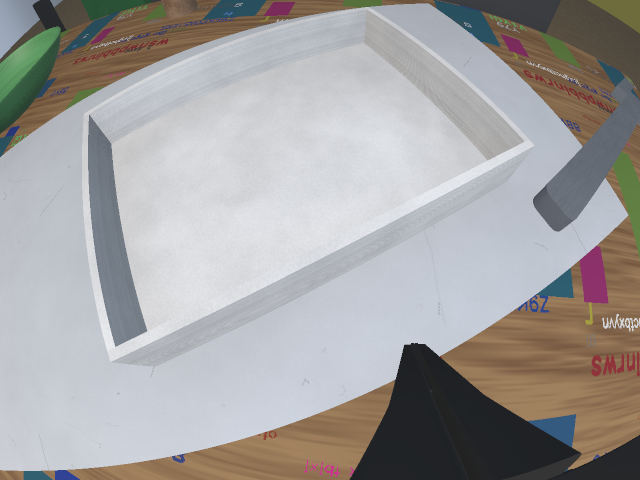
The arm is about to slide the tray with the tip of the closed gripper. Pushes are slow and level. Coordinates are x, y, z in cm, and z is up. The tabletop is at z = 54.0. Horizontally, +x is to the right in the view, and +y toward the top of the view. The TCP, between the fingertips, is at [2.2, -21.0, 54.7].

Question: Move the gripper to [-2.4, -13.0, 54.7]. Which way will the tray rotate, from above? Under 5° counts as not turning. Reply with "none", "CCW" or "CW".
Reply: none
